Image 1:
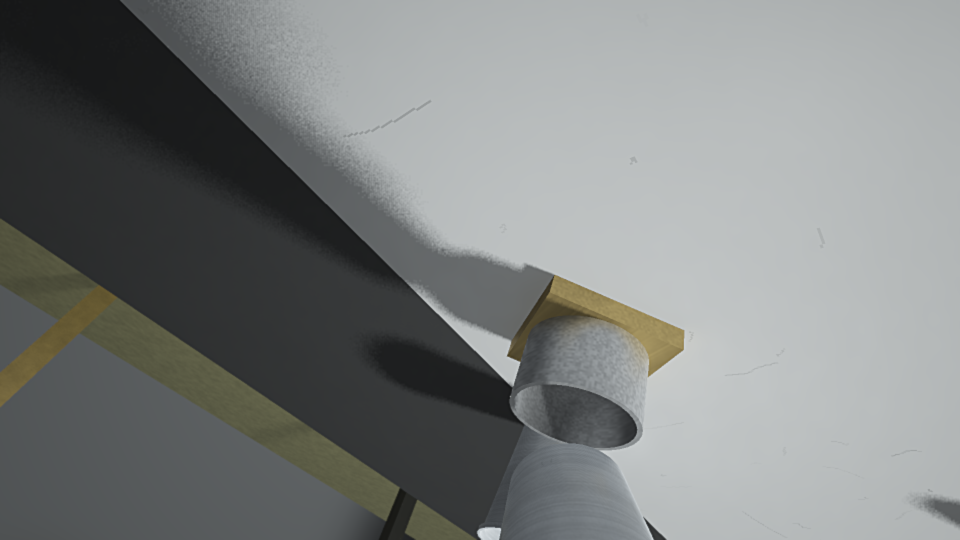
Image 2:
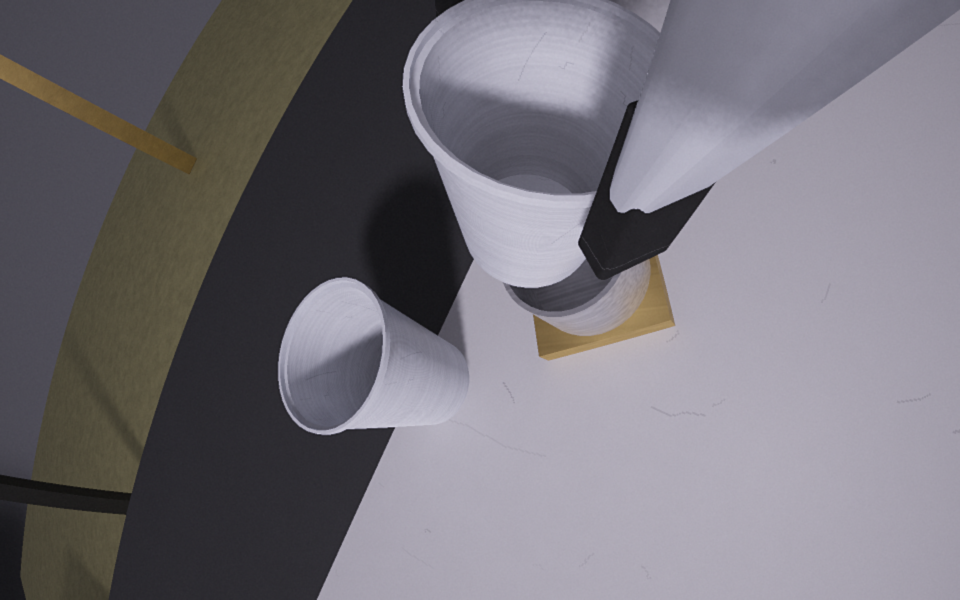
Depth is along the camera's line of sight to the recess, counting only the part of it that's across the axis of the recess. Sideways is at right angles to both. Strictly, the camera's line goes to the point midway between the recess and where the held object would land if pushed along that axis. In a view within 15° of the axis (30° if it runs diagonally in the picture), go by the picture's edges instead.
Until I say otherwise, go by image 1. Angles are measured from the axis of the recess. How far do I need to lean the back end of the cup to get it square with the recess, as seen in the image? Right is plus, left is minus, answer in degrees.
-13°

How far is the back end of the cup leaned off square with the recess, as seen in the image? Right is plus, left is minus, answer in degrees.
13°

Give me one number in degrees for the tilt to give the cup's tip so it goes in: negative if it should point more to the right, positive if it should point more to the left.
-13°

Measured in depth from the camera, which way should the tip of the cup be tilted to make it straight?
Toward the camera

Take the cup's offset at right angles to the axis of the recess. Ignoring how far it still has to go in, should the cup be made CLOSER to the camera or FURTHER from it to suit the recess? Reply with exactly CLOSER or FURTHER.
CLOSER

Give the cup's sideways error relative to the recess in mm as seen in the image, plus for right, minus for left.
+2.3 mm

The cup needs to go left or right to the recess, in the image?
Left
